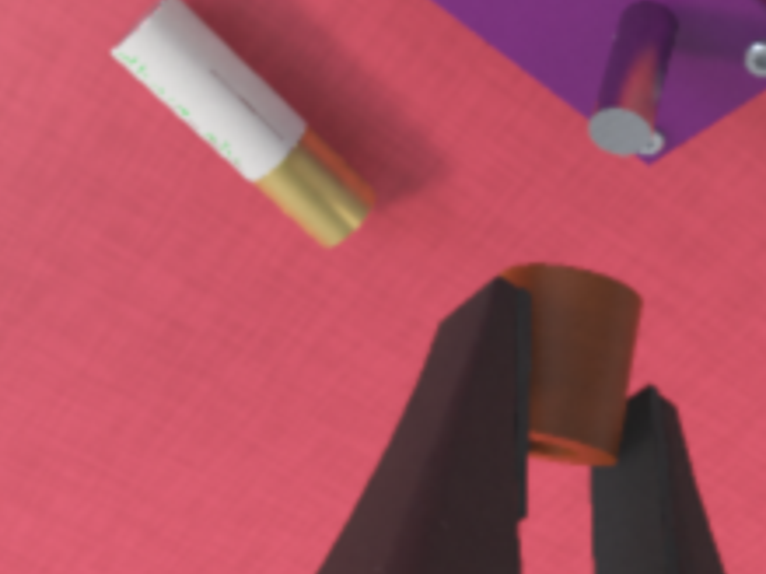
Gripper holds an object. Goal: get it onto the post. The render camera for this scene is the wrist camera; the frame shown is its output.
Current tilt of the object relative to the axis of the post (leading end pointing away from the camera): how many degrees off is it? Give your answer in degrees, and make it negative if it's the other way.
-18
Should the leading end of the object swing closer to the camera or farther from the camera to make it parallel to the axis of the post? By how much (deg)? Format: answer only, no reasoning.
farther, 18 degrees
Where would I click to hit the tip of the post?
(619, 132)
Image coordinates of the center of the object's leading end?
(570, 289)
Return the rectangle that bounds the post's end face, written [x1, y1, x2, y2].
[588, 108, 651, 155]
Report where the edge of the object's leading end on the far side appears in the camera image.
(563, 309)
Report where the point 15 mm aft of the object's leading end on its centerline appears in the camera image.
(548, 407)
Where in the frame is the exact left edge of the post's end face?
(588, 124)
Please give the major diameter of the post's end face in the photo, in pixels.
64 px
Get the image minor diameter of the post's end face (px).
45 px
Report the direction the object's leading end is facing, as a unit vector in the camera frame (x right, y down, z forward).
[0.19, -0.94, 0.26]
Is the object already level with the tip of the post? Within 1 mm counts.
no
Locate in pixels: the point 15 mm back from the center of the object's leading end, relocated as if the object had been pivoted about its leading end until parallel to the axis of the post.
(542, 391)
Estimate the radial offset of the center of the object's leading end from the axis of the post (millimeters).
0.9 mm
